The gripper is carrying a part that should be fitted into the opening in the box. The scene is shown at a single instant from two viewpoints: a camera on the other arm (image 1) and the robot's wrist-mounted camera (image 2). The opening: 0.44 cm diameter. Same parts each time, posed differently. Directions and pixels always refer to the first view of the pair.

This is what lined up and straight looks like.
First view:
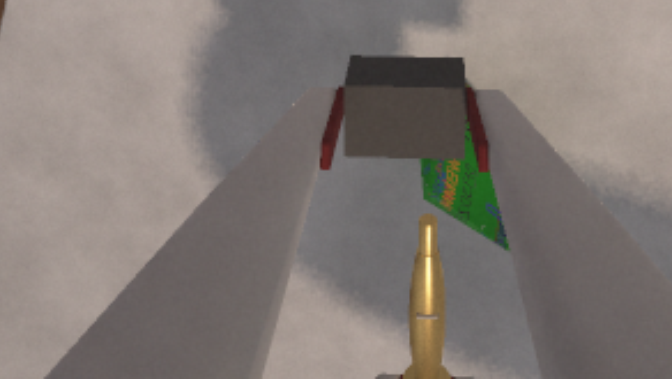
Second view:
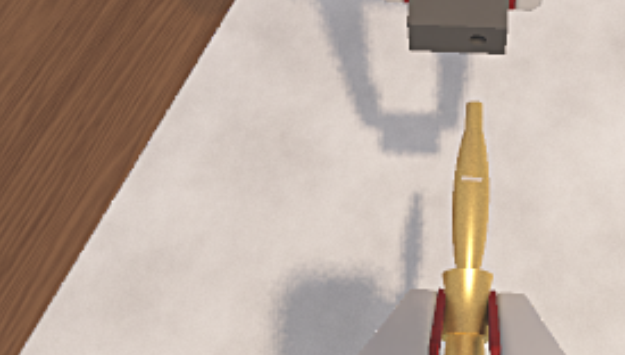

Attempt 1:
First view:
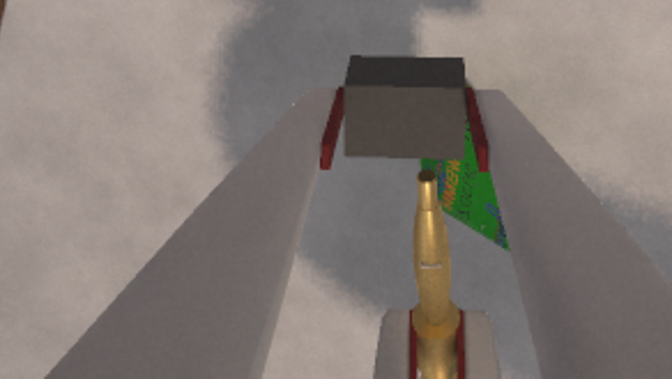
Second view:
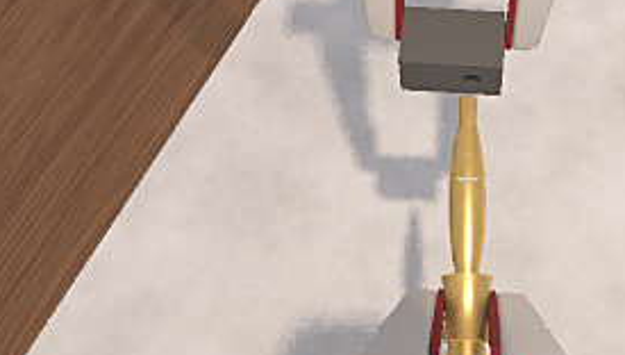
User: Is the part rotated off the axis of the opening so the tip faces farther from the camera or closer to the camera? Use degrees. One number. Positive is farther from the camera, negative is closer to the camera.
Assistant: -9.3
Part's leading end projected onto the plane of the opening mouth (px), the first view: (426, 148)

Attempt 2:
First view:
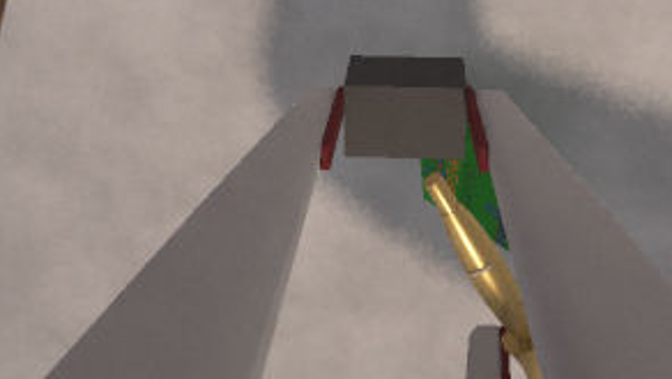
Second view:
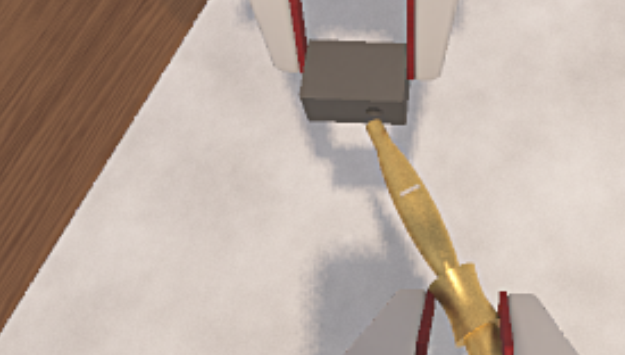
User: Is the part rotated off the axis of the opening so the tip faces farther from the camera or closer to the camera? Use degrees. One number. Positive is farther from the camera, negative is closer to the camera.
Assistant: 1.2
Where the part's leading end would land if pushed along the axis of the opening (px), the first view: (432, 155)

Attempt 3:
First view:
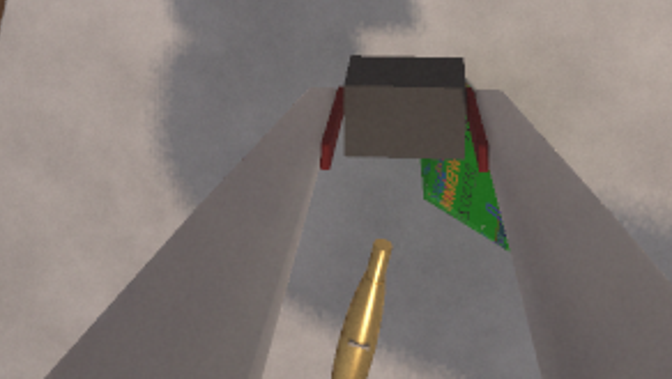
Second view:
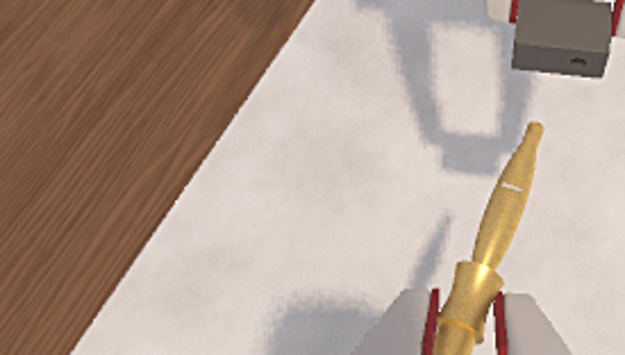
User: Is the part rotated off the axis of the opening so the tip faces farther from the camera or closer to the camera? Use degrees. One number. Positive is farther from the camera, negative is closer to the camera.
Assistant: 5.4
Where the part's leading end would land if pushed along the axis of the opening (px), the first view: (383, 151)
